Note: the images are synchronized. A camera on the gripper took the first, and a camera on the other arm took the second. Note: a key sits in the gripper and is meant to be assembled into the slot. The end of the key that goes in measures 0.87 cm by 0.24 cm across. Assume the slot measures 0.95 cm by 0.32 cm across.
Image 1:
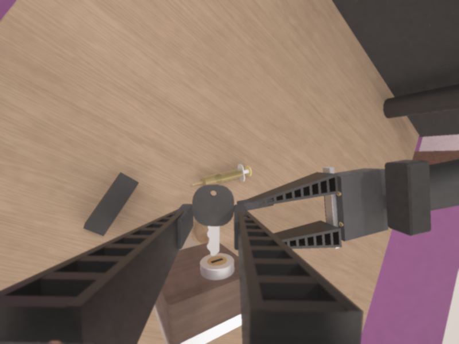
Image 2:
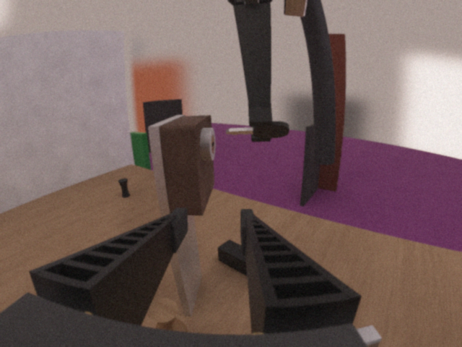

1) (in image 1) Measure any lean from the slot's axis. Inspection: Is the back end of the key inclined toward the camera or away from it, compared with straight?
The back end is inclined 2° toward the camera.
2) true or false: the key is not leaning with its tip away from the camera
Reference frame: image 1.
false
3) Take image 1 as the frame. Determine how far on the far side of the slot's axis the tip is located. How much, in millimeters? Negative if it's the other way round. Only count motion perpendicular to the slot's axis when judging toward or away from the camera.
-9.9
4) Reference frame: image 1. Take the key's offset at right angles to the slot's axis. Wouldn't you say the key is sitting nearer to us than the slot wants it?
Yes
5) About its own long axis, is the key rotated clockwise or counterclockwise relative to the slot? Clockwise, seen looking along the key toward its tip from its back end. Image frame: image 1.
Clockwise
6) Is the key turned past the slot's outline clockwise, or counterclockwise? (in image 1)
clockwise
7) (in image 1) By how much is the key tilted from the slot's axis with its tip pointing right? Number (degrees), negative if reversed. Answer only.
-3
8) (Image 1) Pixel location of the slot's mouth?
[217, 260]
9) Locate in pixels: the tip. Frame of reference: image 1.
[212, 254]
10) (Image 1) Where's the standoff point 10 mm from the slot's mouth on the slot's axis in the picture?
[216, 247]
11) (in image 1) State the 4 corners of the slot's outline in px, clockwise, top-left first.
[210, 261], [221, 258], [223, 259], [212, 263]
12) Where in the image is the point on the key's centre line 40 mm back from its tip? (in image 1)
[213, 197]
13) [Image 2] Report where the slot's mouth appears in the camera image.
[212, 144]
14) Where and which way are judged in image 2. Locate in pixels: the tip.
[226, 132]
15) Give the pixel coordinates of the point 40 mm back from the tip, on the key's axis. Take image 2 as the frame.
[278, 130]
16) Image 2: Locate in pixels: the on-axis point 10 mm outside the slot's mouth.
[226, 144]
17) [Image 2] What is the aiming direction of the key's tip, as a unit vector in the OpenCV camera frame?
[-0.99, 0.03, 0.14]
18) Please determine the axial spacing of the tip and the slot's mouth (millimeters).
9.6 mm
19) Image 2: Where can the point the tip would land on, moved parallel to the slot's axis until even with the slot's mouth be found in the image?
[213, 132]
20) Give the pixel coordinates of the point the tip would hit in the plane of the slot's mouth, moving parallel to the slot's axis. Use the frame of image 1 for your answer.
[213, 268]
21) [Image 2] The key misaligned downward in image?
No
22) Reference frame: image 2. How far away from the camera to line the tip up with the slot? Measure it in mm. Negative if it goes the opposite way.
-4.9
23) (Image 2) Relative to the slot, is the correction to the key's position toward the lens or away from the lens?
Toward the lens
